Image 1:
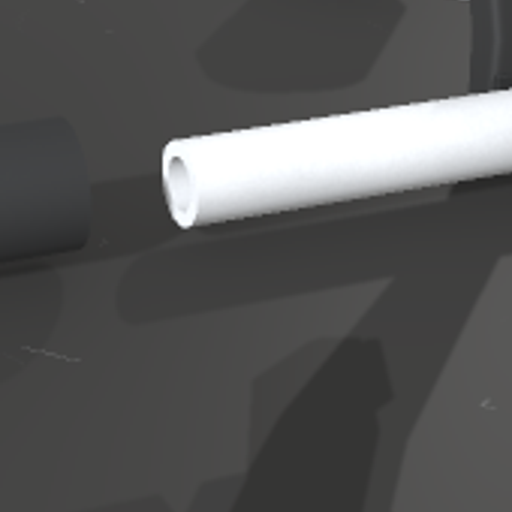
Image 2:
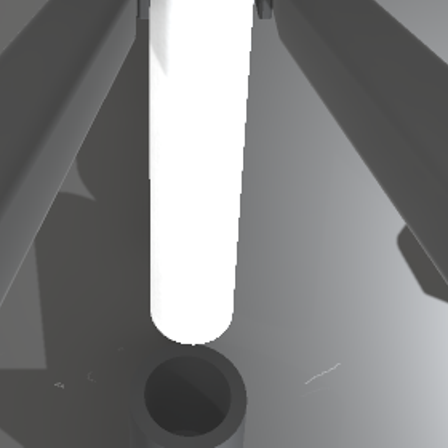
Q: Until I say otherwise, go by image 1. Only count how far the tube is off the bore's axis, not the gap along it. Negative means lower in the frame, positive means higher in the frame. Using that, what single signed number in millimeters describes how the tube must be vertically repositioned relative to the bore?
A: +3 mm
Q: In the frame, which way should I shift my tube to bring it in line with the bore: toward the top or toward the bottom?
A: top
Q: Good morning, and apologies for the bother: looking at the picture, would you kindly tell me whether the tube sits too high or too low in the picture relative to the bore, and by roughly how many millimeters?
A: Too low, by 3 mm
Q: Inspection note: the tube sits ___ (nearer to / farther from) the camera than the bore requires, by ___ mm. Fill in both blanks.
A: Farther from, 1 mm
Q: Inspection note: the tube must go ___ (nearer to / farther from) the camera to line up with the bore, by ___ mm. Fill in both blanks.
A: Nearer to, 1 mm
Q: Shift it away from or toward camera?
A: Toward
